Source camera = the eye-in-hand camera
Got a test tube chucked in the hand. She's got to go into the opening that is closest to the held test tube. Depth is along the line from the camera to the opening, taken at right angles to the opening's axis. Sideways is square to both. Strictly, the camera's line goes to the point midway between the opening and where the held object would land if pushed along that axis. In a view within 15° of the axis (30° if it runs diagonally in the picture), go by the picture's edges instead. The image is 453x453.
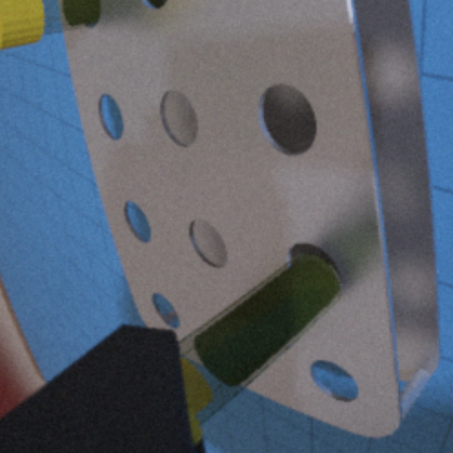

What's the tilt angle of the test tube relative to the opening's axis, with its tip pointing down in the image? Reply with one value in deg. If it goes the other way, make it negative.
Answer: 0
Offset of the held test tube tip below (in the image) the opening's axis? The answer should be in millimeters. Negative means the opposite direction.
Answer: 1.8
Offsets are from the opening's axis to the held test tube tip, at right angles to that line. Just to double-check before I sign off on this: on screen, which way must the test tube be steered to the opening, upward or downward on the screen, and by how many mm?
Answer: Upward, 1.8 mm
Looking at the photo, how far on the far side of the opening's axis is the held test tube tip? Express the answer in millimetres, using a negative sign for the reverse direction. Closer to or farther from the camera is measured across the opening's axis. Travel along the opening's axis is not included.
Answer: -1.3
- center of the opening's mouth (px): (312, 271)
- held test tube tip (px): (316, 278)
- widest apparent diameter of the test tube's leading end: 56 px
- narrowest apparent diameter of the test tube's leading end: 36 px
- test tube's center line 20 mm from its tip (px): (257, 329)
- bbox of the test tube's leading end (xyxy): [293, 254, 341, 302]
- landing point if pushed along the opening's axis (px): (320, 275)
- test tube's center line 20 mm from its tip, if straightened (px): (257, 329)
